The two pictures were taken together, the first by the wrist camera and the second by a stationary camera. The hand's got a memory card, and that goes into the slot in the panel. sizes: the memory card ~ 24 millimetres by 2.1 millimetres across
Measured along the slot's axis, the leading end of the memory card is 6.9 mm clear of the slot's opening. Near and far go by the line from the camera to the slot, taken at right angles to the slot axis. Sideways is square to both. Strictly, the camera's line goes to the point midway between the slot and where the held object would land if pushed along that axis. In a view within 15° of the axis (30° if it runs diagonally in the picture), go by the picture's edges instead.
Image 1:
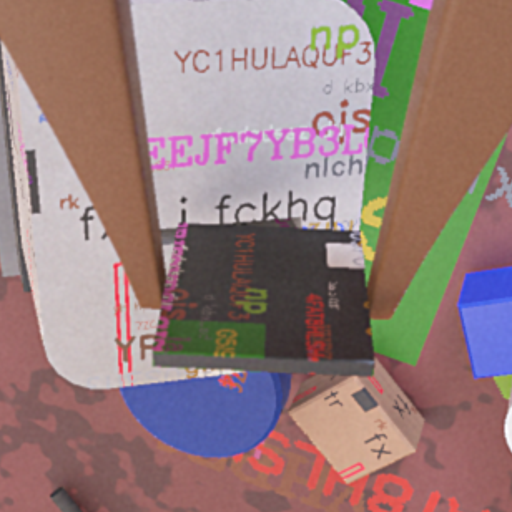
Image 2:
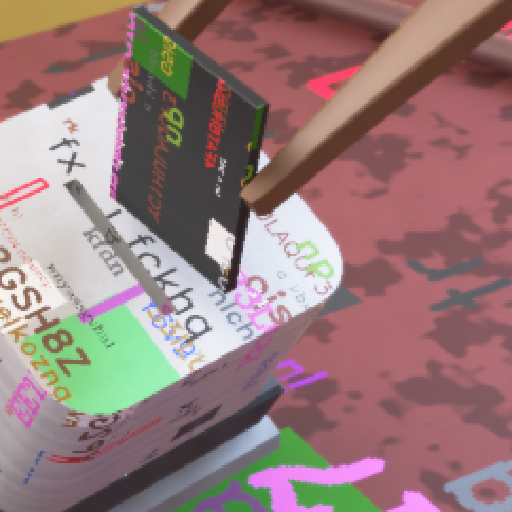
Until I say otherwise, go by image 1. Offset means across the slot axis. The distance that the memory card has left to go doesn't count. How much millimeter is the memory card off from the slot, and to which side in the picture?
5.4 mm to the right
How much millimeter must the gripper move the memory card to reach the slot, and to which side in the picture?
5.4 mm to the left
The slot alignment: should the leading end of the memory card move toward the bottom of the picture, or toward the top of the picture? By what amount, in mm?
Down, 2.3 mm
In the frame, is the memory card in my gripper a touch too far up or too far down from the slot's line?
up
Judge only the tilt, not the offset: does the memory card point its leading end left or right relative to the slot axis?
Right
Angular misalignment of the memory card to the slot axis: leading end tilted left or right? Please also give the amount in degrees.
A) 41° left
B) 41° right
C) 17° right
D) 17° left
C
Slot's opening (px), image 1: (217, 232)
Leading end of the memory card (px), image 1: (269, 232)
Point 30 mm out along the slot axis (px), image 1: (280, 339)
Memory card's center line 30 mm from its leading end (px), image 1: (263, 355)
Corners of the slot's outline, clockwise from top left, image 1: (129, 231), (302, 216), (301, 232), (130, 248)
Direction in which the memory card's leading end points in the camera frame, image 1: [0.04, -0.59, 0.81]
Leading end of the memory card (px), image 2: (171, 242)
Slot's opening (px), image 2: (119, 246)
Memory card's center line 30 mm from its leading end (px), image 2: (196, 67)
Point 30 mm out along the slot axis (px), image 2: (189, 119)
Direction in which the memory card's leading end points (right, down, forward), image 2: [-0.06, 0.72, 0.69]
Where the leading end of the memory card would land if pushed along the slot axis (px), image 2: (155, 268)
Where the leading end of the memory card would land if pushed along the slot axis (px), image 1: (255, 212)
